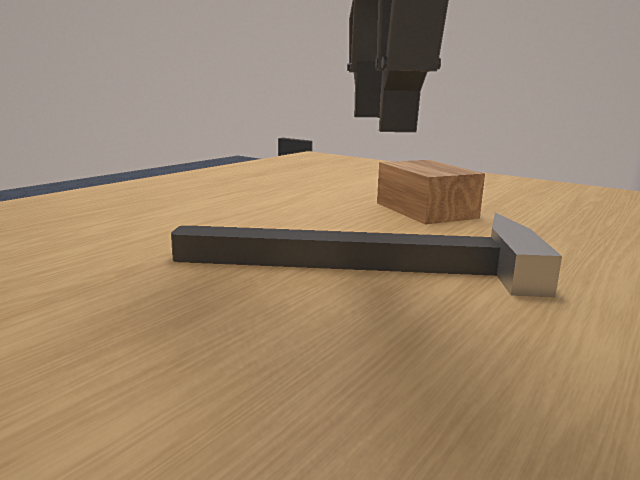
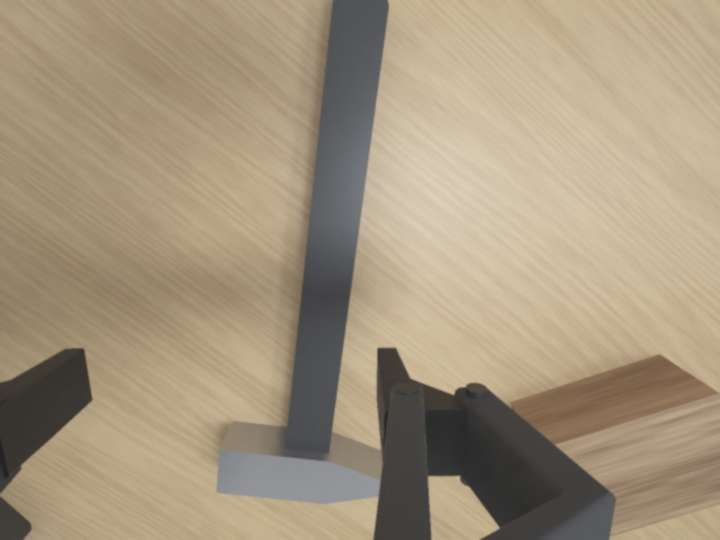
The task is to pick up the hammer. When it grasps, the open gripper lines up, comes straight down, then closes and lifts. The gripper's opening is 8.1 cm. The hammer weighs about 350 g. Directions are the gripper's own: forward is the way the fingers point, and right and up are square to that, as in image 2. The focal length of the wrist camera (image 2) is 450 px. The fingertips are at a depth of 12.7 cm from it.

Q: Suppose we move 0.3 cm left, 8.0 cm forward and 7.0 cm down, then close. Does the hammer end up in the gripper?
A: Yes.

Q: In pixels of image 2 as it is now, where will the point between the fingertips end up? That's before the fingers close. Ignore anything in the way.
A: (279, 428)

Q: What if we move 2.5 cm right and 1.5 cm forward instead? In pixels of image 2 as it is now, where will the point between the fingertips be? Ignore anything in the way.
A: (324, 351)

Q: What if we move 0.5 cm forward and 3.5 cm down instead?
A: (244, 467)

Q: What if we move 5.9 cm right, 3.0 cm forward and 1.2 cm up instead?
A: (426, 299)

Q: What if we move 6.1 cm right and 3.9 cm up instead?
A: (457, 237)

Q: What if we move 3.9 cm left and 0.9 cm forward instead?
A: (109, 360)

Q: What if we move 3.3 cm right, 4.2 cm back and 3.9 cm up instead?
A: (349, 282)

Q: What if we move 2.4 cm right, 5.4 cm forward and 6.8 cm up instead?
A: (326, 133)

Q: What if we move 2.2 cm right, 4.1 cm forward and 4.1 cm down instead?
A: (322, 421)
